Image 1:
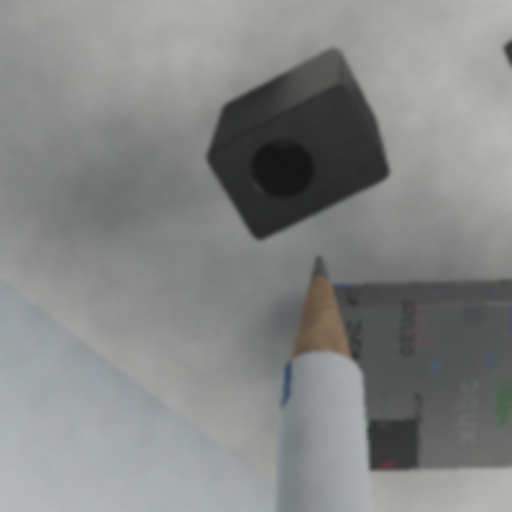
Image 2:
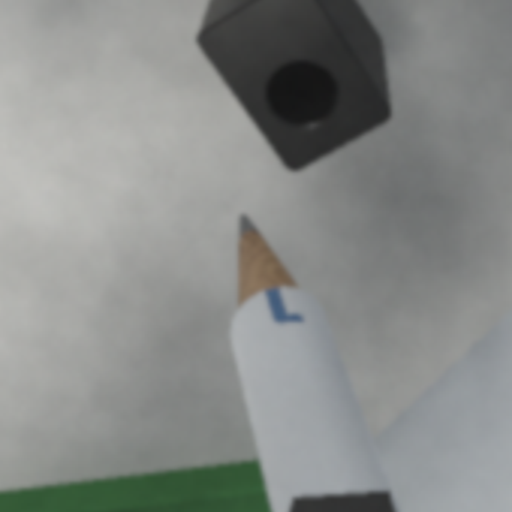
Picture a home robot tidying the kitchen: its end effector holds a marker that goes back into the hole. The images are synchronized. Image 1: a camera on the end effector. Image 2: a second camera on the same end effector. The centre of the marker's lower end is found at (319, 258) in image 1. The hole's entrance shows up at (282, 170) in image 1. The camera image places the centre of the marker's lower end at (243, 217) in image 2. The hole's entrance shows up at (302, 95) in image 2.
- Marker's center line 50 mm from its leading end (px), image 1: (322, 470)
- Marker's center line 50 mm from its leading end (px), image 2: (303, 409)
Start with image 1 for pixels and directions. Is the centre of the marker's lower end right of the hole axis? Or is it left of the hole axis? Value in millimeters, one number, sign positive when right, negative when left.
8.9
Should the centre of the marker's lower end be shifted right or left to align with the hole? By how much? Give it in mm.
Left, 8.9 mm
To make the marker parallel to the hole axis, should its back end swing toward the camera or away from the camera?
Toward
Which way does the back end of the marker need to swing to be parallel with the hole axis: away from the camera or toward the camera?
Toward
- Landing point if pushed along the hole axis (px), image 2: (267, 61)
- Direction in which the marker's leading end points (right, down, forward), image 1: [0.00, -0.57, 0.82]
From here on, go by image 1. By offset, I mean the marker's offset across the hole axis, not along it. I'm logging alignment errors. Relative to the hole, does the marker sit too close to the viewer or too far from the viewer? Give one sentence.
It sits too close to the viewer.
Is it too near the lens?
Yes
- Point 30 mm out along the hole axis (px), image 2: (298, 152)
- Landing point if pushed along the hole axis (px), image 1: (316, 144)
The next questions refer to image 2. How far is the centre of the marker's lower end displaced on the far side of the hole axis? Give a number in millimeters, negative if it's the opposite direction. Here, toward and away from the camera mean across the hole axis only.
-7.7
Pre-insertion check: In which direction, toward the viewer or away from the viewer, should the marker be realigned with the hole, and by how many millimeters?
Away from the viewer, 7.7 mm
